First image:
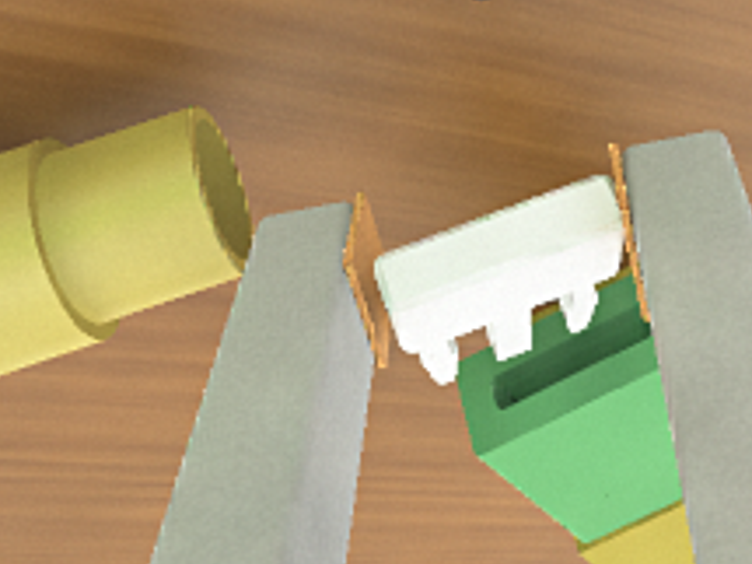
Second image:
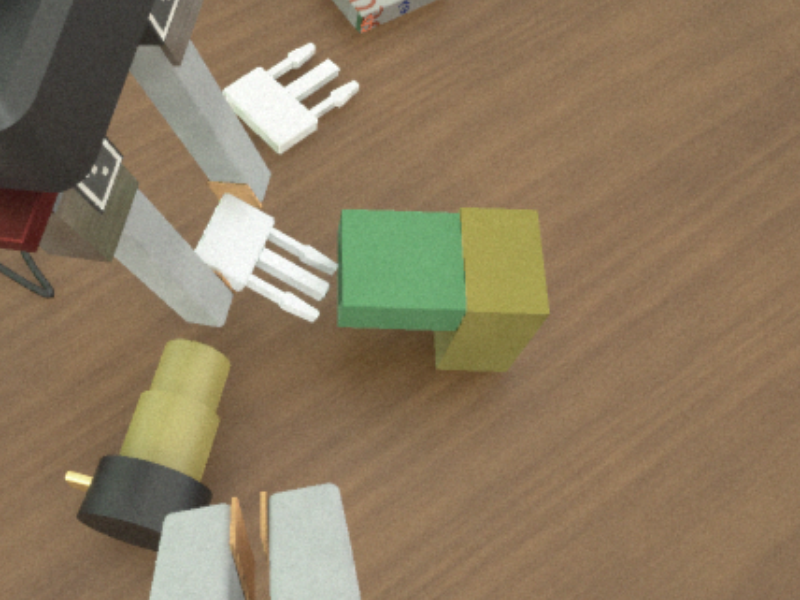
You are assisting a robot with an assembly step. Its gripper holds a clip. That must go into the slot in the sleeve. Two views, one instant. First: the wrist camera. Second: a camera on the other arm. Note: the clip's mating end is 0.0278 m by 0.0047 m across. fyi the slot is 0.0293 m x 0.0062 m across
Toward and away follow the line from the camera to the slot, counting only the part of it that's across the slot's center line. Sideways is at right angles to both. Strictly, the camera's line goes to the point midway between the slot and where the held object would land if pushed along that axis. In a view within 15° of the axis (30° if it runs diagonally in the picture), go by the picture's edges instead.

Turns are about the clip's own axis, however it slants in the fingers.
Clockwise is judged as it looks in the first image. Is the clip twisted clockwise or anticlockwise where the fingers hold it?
anticlockwise
